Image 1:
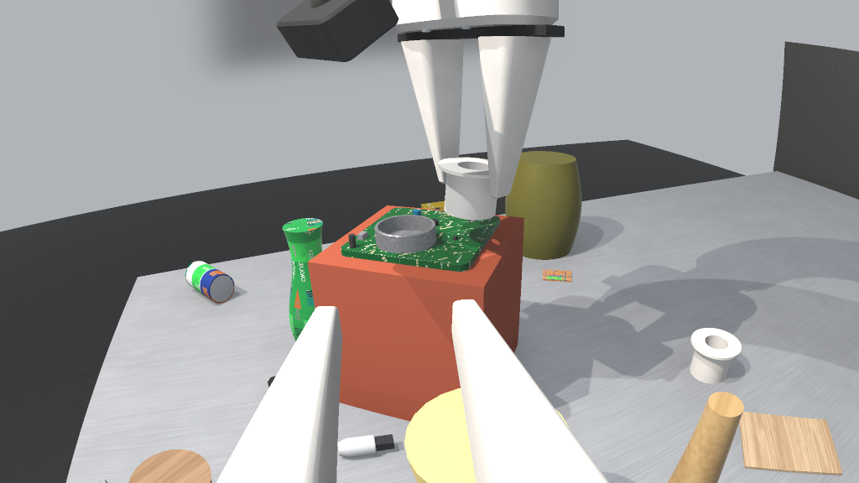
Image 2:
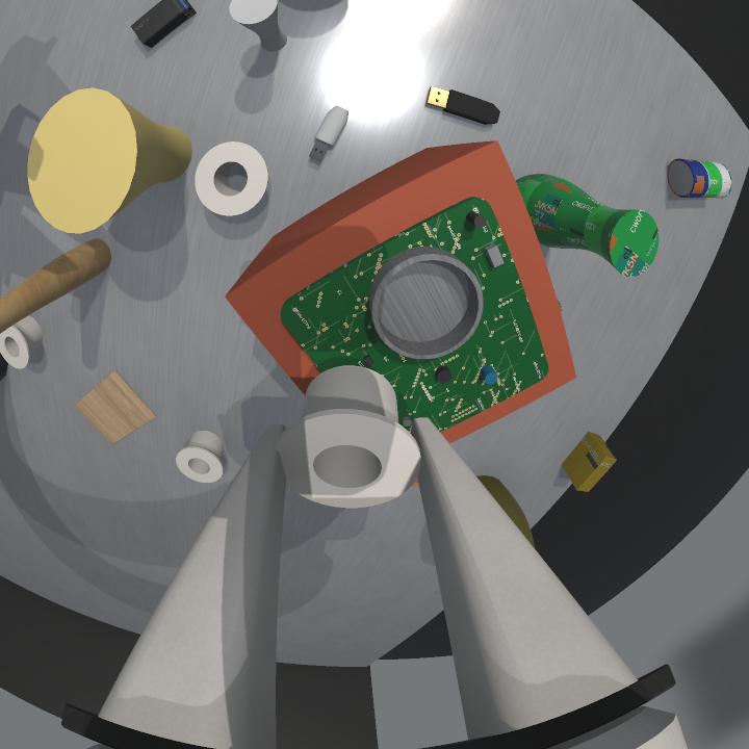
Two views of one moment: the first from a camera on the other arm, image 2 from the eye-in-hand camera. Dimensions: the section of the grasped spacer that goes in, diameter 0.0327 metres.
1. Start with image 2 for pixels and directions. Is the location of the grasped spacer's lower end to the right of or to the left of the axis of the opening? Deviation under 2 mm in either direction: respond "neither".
left
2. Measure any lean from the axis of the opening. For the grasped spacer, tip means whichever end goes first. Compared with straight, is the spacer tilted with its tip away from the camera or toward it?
It's tilted with its tip toward the camera.
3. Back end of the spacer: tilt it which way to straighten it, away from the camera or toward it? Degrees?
Toward the camera, 3°
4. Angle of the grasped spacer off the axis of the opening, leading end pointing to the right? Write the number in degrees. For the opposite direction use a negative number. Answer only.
5
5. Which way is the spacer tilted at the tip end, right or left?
Right
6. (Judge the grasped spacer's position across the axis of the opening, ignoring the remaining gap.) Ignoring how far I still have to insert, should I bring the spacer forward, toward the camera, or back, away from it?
I should bring it forward.
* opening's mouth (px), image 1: (404, 224)
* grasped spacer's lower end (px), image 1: (469, 210)
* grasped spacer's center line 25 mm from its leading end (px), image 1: (473, 173)
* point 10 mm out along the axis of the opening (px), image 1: (404, 210)
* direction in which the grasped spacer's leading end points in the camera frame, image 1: [-0.06, 0.92, 0.39]
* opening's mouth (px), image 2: (429, 310)
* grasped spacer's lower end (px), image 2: (350, 403)
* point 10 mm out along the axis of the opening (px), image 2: (436, 322)
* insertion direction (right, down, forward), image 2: [-0.09, -0.54, 0.84]
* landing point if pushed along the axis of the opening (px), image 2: (349, 389)
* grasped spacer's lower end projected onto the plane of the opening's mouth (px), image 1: (469, 223)
